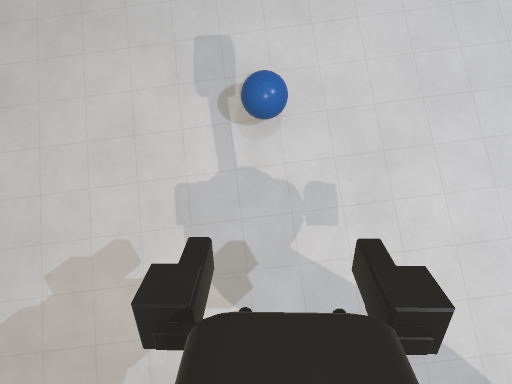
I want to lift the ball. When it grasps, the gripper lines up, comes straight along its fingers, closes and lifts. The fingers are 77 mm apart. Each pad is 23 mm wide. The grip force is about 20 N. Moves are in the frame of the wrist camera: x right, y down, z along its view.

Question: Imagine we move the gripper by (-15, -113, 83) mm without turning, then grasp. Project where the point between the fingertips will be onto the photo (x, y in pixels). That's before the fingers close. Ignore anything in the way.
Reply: (255, 96)

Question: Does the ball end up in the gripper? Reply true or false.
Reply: true
